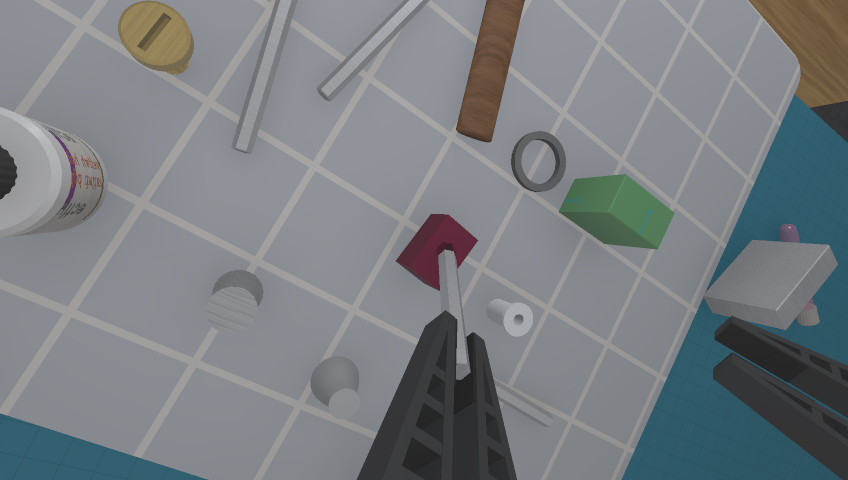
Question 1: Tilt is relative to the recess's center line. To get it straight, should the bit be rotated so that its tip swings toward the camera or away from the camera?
Toward the camera
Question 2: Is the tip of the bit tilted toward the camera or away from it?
away
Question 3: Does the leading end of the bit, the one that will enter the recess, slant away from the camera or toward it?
away
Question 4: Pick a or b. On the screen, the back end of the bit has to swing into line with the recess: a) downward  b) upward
b
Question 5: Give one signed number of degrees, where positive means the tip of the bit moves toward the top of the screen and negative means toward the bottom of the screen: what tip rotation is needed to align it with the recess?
-26
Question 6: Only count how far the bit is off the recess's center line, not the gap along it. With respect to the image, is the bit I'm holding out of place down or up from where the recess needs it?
down
